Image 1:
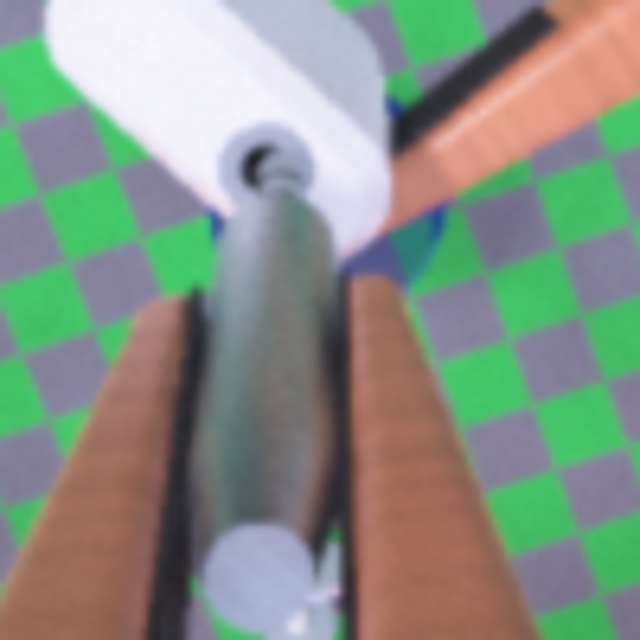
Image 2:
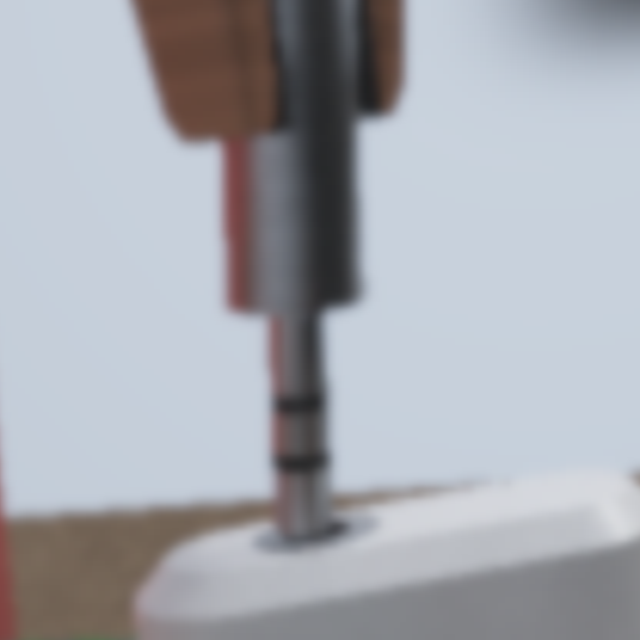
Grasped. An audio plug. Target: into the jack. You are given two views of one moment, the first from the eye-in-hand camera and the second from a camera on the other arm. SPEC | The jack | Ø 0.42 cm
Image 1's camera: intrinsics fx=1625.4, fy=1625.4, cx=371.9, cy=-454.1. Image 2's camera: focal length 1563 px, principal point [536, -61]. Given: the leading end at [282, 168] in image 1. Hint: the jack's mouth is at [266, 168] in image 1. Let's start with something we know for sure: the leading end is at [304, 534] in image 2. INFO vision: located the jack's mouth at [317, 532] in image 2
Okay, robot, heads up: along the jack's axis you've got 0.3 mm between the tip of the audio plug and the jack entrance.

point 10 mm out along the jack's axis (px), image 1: [261, 239]
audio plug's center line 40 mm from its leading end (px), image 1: [264, 478]
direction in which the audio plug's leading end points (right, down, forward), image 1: [-0.03, -0.04, 1.00]
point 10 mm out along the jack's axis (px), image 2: [299, 367]
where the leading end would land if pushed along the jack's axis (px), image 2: [304, 539]
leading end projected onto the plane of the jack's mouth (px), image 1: [282, 166]
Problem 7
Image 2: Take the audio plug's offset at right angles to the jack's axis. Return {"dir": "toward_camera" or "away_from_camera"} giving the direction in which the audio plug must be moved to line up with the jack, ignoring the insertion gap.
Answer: {"dir": "away_from_camera"}
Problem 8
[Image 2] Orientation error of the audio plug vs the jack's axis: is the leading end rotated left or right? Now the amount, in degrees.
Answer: left, 4°
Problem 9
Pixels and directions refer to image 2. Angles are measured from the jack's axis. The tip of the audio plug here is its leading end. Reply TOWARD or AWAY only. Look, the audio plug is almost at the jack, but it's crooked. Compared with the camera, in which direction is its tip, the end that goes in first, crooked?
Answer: AWAY
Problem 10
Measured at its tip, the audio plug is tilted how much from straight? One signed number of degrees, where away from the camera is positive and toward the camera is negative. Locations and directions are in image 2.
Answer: +4°
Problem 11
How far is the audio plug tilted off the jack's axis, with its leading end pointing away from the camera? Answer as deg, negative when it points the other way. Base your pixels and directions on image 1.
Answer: 5
